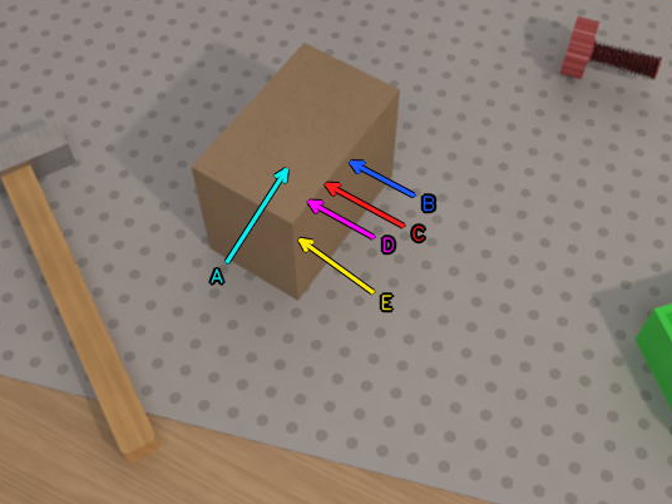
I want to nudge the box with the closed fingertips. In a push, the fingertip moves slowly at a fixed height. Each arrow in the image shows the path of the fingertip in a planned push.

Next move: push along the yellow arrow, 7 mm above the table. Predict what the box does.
It slides, and turns clockwise by about 15° (seen from above).
